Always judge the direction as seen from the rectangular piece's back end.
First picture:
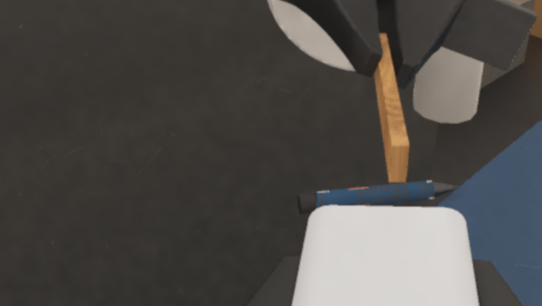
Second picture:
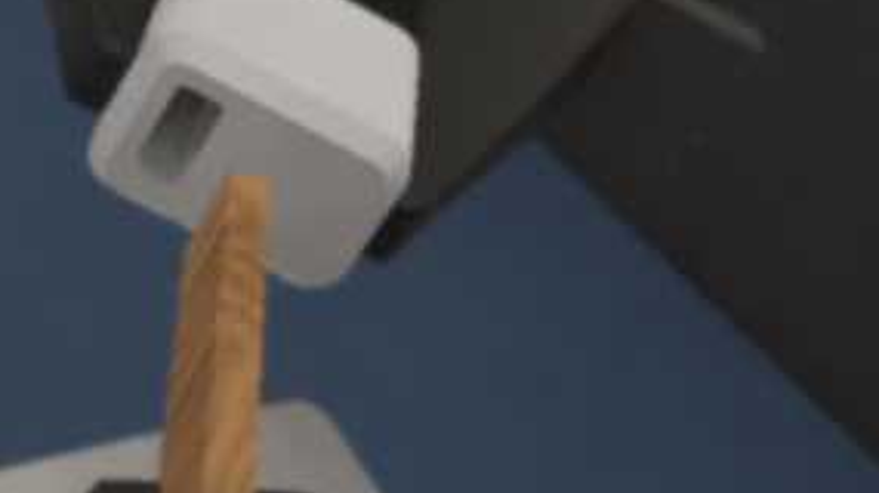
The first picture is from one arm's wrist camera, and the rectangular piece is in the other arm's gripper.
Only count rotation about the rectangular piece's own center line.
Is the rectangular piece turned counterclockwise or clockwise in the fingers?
clockwise
